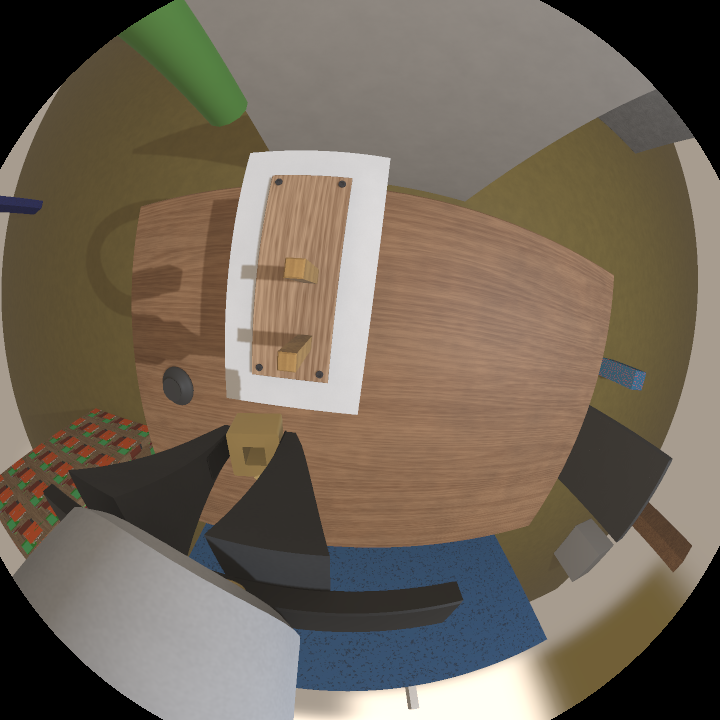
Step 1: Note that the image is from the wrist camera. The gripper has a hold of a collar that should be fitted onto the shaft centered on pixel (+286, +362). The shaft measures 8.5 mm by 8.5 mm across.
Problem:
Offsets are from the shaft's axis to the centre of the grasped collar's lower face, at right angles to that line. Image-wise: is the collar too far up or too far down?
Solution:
Too far down

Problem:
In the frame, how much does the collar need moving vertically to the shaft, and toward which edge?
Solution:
32.7 mm, toward the top edge

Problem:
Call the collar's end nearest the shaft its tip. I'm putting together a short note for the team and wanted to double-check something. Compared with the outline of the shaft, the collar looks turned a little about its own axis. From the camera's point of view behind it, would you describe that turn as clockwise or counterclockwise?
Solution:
Counterclockwise

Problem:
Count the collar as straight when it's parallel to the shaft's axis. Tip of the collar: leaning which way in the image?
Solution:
Left

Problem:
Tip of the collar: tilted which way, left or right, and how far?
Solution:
9.6° to the left

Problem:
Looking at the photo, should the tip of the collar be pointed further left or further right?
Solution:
It should be pointed further right.

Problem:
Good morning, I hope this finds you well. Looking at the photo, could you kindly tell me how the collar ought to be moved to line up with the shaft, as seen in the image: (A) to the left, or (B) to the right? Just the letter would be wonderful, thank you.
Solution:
B

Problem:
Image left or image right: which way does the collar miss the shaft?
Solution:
Image left
